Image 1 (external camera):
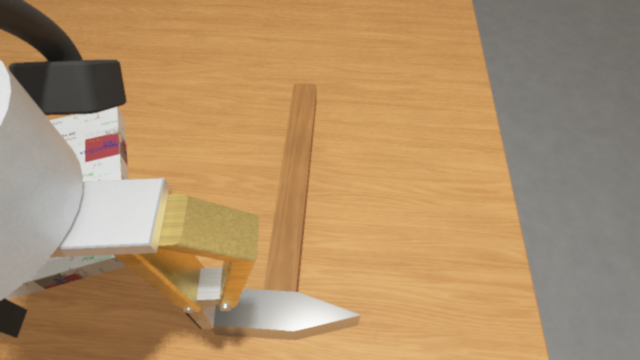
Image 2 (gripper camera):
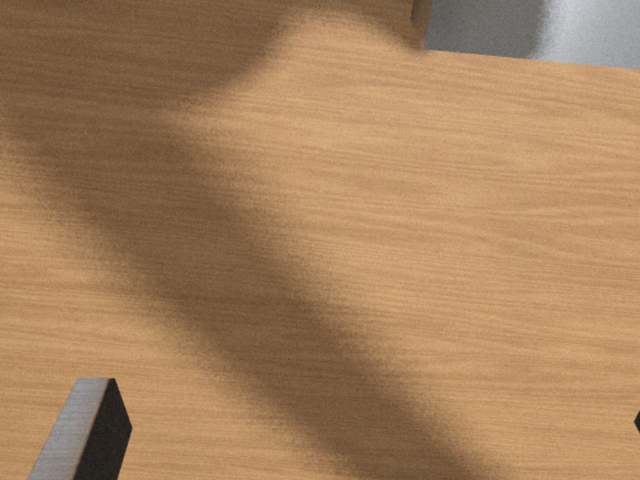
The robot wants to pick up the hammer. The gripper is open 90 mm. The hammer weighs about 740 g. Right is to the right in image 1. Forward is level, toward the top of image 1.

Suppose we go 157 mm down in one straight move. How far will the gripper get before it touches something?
About 138 mm
